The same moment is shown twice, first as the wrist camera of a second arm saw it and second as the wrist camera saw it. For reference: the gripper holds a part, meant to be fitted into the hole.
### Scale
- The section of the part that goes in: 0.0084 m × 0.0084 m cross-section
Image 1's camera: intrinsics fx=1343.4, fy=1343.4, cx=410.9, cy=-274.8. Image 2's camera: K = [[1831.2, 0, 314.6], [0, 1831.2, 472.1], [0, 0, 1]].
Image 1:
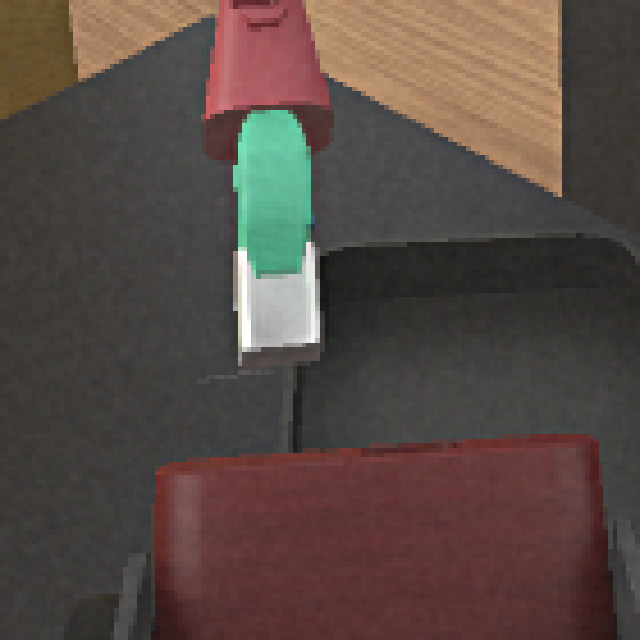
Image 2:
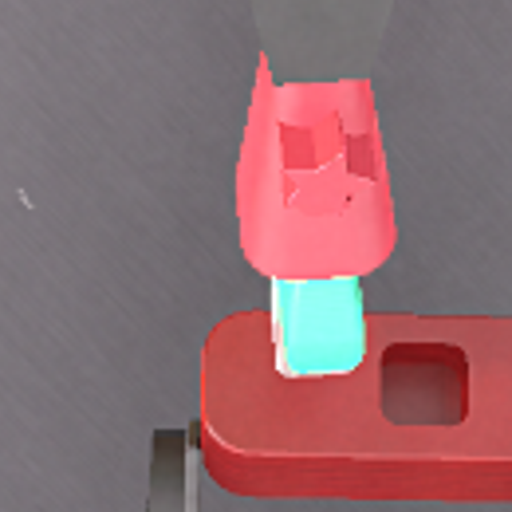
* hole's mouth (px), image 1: (409, 448)
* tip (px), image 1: (280, 356)
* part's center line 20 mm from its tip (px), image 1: (269, 159)
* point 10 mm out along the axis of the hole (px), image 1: (403, 336)
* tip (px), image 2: (315, 343)
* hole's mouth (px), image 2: (424, 384)
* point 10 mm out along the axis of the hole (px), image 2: (435, 350)
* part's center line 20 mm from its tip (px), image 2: (315, 225)
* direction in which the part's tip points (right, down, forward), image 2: [0.00, 0.49, 0.87]
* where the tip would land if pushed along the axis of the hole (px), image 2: (310, 373)
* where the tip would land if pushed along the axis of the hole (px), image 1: (282, 457)
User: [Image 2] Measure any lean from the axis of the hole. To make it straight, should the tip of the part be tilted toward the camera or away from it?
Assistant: The tip should be tilted 11° away from the camera.
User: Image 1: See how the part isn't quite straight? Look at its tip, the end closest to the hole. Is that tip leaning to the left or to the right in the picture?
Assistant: Right
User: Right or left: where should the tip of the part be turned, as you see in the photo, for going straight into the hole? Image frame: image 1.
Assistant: left
